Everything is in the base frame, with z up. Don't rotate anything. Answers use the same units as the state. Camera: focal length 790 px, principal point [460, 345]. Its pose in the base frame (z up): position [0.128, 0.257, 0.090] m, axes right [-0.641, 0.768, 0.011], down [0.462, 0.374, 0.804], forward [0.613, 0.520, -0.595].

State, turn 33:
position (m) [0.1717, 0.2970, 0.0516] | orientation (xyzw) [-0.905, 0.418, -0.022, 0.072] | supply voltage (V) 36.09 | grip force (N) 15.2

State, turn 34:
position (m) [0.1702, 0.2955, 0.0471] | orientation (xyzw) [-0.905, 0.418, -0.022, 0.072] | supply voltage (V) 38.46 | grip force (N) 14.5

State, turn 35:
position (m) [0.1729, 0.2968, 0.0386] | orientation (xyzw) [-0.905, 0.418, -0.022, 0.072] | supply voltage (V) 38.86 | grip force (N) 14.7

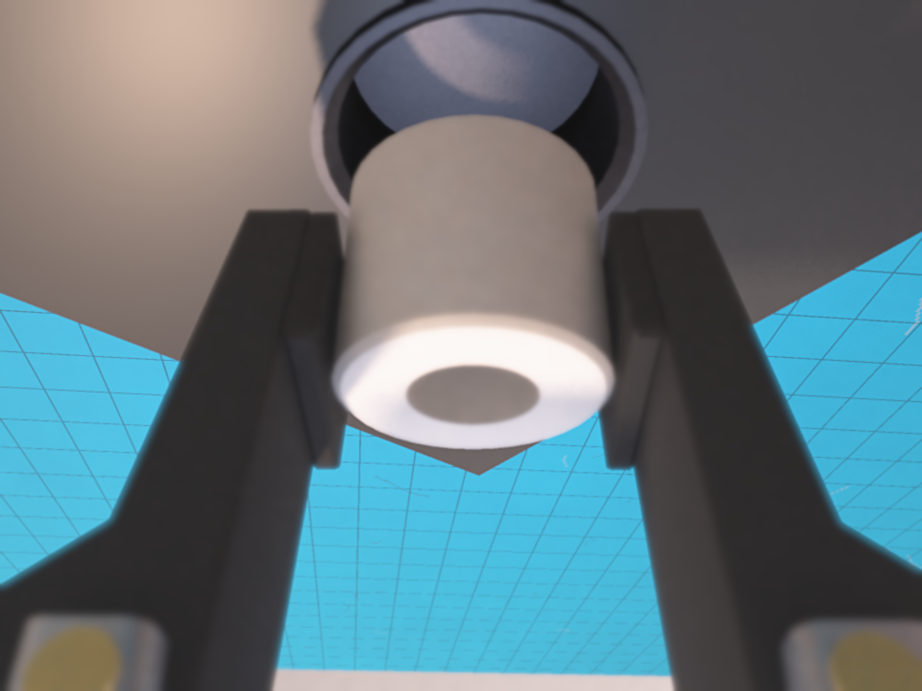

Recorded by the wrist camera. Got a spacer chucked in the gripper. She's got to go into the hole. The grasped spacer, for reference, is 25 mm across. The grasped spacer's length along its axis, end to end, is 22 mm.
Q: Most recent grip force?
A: 14.7 N

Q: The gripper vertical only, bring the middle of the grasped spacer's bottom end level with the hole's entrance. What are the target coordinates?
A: [0.1729, 0.2968, 0.0312]

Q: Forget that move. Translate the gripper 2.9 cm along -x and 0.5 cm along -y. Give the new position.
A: [0.1439, 0.2918, 0.0386]
